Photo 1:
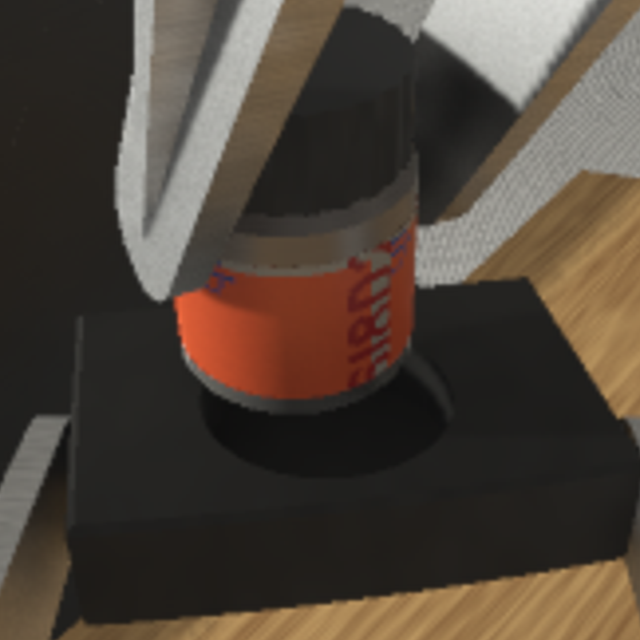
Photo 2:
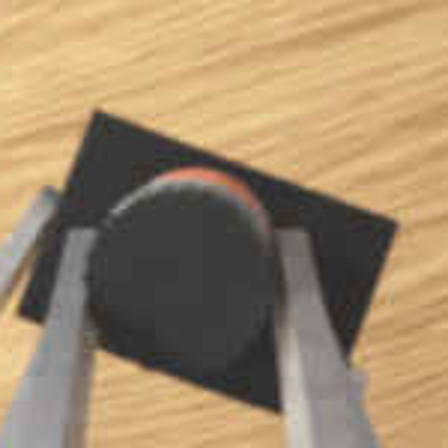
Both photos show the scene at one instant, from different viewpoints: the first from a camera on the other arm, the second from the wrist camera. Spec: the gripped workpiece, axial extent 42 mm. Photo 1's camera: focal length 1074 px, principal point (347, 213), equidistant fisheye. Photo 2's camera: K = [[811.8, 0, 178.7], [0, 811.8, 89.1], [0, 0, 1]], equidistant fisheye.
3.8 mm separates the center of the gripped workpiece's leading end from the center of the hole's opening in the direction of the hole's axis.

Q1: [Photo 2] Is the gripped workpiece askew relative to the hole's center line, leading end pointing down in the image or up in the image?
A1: Up
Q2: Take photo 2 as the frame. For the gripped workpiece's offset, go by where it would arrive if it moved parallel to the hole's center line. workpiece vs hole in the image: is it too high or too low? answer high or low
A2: high
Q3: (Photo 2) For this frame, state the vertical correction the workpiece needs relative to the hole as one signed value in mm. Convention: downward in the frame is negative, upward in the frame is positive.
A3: -7.8 mm
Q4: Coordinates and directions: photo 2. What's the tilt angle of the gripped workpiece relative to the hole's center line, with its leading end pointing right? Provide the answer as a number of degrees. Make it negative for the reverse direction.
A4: 5
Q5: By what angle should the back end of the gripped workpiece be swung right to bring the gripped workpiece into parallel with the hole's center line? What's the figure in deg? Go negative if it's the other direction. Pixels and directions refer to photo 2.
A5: 5
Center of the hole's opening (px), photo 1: (326, 396)
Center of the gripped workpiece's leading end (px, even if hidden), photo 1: (297, 342)
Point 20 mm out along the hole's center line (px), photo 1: (326, 259)
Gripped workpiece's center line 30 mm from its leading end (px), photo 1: (288, 147)
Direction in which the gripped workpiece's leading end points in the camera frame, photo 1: [0.00, 0.82, 0.58]
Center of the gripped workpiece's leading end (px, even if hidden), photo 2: (197, 243)
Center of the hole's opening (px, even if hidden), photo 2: (196, 281)
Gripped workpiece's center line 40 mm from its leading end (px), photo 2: (177, 283)
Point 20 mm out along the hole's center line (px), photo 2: (198, 289)
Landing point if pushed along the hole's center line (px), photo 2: (196, 242)
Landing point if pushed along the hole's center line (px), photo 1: (297, 366)
